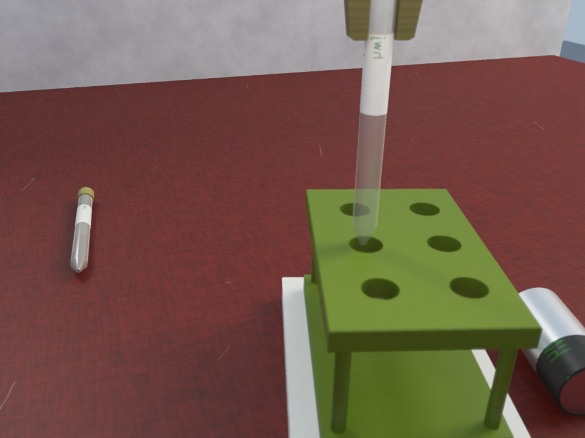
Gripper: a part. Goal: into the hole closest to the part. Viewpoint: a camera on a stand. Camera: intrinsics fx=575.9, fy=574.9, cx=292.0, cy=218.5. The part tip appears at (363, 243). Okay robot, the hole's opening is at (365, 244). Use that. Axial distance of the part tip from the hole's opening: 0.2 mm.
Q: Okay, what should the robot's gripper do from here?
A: It's lined up and straight, so push it straight in.
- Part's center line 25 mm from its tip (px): (368, 179)
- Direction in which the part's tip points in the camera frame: [-0.01, 0.89, 0.45]
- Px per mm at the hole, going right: 2.8
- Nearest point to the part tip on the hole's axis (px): (365, 243)
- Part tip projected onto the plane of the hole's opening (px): (363, 244)
